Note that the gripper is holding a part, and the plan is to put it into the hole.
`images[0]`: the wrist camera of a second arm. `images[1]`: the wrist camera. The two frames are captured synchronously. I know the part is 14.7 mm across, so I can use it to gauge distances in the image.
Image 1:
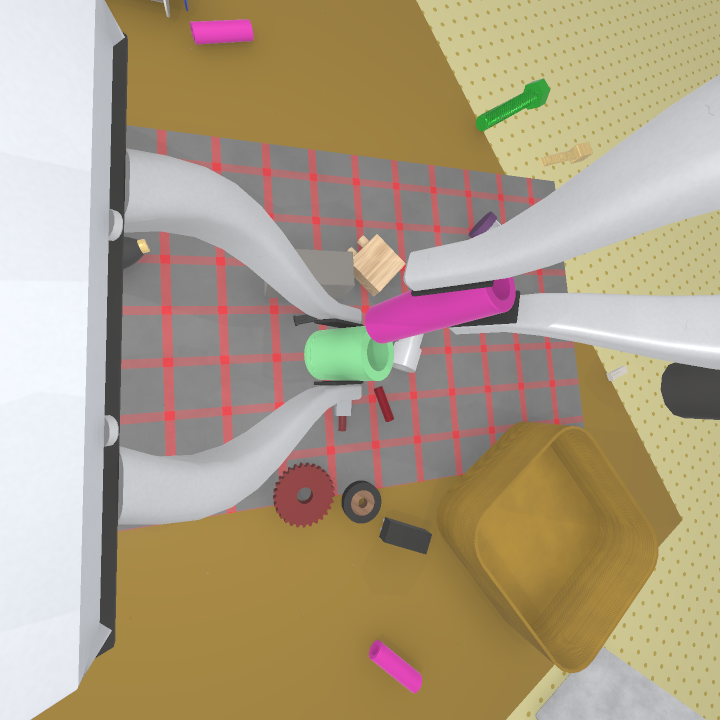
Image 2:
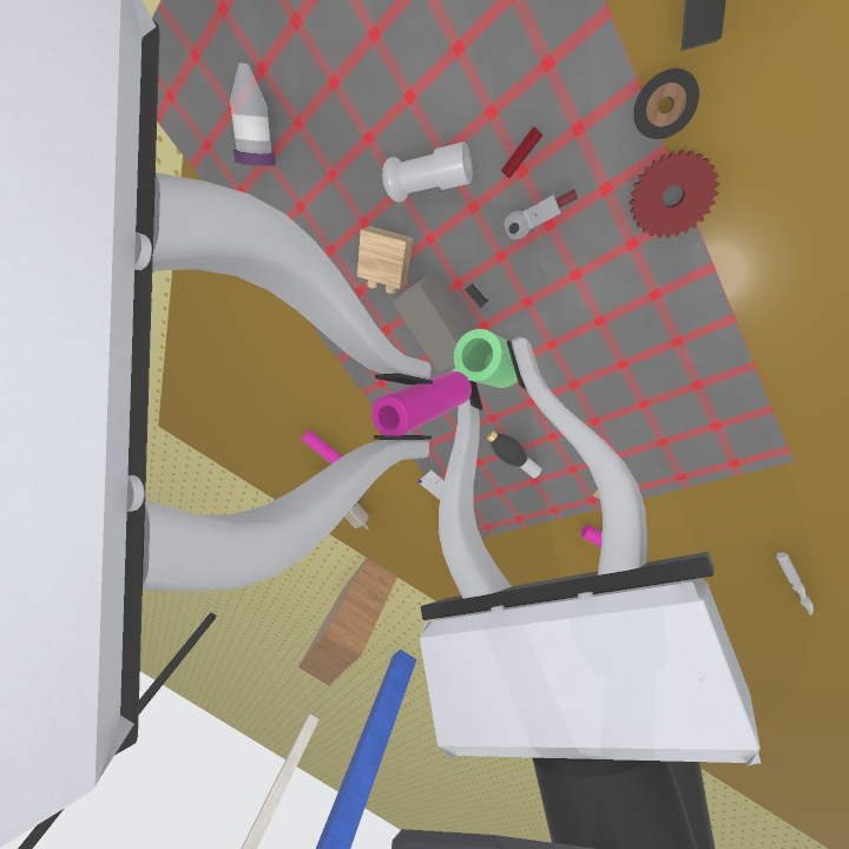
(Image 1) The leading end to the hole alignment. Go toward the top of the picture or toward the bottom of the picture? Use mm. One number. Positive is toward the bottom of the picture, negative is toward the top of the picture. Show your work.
Leading end at (380, 324), hole at (378, 352)
Gap along the axis ≈ 10.7 mm
Pushed straight in, it lands at (358, 326)
Its miss has a component of 27.8 px toward the top of the picture
Scale that way ≈ 2.49 px/mm
Offset = 27.8 / 2.49 = 11.2 mm
Answer: +11.2
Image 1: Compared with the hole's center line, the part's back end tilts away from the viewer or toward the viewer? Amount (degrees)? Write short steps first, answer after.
If it were straight, the part would be seen about 55° from end-on
It's seen about 41° from end-on
Its back end leans 55 - 41 = 14° toward the viewer, so its leading end points away from the viewer
Answer: toward, 14°
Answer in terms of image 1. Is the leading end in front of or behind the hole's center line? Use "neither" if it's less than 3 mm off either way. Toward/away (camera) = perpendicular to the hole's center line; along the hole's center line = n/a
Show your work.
Image 1: leading end at (380, 324), hole at (378, 352)
Image 2: leading end at (455, 388), hole at (476, 355)
Let g be the gap along the axis, d the offset away from image 1's camera, and s the offset downward in image 1
s ≈ -11.1 mm
In image 1 it looks 1.3 mm out along the axis: 0.81 g + 0.59 d + 0.03 s = 1.3
In image 2 it looks 16.2 mm across the axis (down is positive): -0.66 d - 0.75 s = 16.2
Solving: g = 10.7 mm, d = -11.9 mm
Answer: in front
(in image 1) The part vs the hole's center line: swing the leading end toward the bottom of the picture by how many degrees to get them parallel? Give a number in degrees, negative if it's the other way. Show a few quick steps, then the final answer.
Leading end at (380, 324)
50 mm back along its center line: (499, 284)
If it were straight, that would be at (522, 309)
The difference has a component of 24.2 px toward the top of the picture
At about 3.67 px/mm, that's 24.2 / 3.67 = 6.6 mm
Its back end leans asin(6.6 / 50) = 8° that way, so its leading end points toward the bottom of the picture
Answer: -8
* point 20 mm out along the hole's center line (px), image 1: (420, 351)
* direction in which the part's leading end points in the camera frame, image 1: [-0.59, 0.14, 0.80]
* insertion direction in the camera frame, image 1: [-0.79, 0.03, 0.62]
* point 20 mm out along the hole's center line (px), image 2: (456, 347)
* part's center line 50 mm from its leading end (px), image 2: (389, 417)
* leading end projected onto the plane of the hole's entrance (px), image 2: (466, 390)
